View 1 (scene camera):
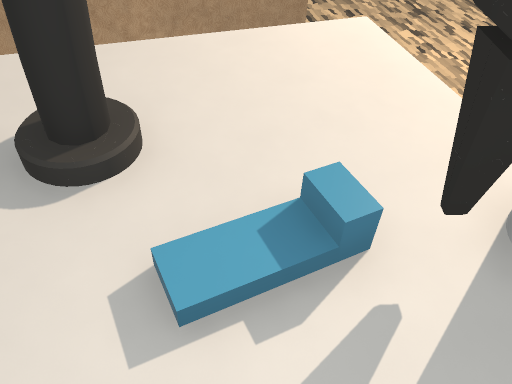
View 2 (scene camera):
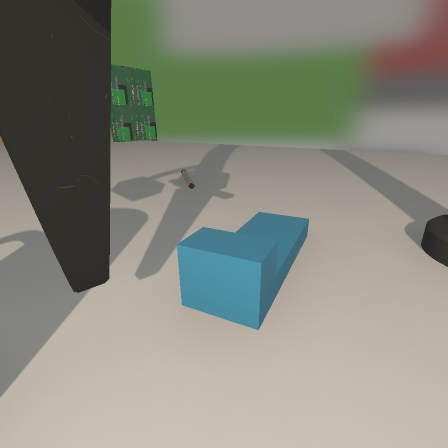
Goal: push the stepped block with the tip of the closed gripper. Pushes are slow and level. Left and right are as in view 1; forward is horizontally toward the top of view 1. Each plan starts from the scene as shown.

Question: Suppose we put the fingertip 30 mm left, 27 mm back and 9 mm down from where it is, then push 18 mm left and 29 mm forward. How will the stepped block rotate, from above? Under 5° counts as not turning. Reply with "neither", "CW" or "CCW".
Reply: CCW

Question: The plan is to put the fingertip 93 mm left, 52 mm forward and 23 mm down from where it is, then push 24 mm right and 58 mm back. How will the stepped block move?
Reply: It slides, and turns clockwise by about 30° (seen from above).

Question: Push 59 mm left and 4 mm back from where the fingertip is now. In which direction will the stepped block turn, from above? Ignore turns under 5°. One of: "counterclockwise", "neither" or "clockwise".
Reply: neither
